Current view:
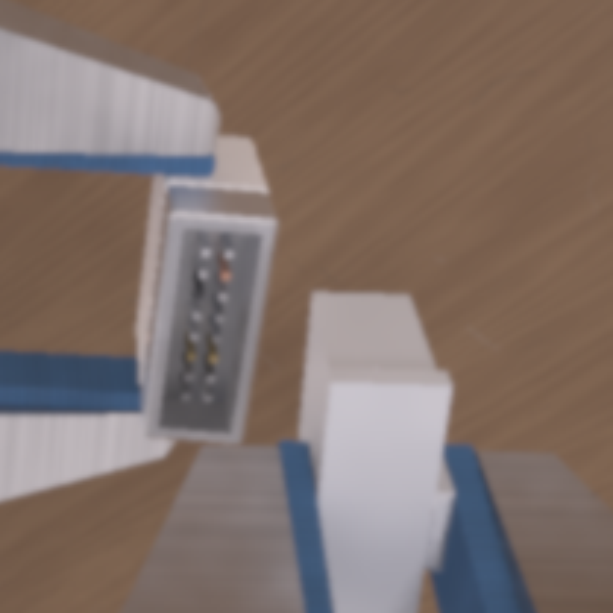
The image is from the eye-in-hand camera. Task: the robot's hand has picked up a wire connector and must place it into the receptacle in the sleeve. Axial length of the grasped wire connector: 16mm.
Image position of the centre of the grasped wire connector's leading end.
(346, 415)
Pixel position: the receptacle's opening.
(208, 334)
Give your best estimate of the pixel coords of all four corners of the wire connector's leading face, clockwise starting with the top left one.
(312, 290), (408, 292), (377, 529), (289, 525)
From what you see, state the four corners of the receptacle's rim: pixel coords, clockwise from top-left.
(183, 228), (262, 234), (231, 433), (157, 428)
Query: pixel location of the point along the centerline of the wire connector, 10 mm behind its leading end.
(361, 486)
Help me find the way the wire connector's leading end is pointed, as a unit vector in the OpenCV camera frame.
[0.08, -0.50, 0.86]
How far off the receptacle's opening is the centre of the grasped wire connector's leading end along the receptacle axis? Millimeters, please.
24 mm
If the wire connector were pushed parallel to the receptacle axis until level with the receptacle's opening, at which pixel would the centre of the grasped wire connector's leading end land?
(304, 286)
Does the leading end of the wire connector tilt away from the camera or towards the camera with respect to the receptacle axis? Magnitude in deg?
1 degree away
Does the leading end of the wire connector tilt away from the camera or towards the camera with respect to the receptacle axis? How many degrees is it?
1 degree away
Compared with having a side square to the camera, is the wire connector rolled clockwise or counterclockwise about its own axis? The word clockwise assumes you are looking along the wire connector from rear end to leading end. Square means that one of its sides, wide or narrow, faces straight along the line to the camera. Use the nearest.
clockwise
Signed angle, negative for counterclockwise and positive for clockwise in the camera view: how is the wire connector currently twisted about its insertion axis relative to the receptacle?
-4°
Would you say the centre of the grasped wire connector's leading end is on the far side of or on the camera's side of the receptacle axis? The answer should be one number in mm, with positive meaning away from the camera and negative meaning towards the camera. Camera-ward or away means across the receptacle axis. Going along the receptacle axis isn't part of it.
-2
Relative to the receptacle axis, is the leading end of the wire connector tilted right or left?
right
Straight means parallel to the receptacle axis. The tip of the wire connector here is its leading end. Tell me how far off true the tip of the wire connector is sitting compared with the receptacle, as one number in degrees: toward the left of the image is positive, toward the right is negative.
-3°
